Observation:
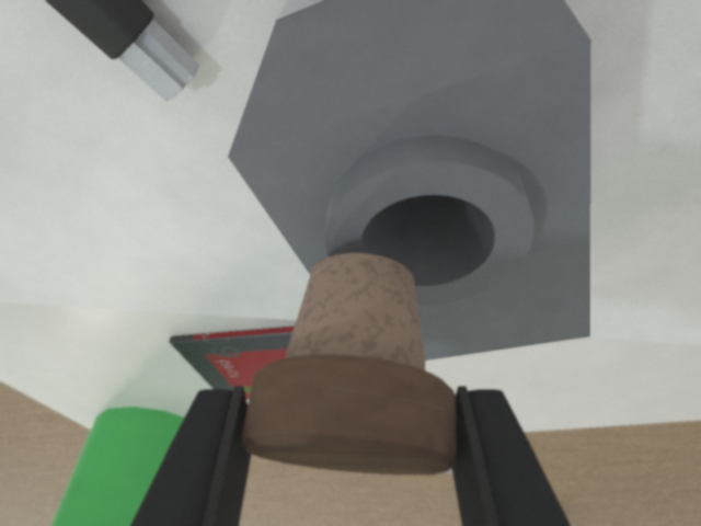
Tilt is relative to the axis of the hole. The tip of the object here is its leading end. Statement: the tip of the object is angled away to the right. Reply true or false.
true
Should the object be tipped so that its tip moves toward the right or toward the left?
Its tip should move toward the left.
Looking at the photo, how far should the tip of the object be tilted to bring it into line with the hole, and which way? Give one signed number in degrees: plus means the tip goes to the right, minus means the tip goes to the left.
-3°
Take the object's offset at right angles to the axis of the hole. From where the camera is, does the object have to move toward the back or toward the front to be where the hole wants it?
front
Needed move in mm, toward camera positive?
4.9 mm
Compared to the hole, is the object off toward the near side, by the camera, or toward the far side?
Toward the far side, 4.9 mm.
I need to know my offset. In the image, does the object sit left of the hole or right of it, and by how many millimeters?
Left of it, 12.1 mm
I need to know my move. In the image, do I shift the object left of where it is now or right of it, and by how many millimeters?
Right of it, 12.1 mm
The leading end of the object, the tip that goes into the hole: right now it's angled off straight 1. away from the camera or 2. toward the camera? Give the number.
2
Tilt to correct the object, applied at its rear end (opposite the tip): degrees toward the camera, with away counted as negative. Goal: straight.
11°
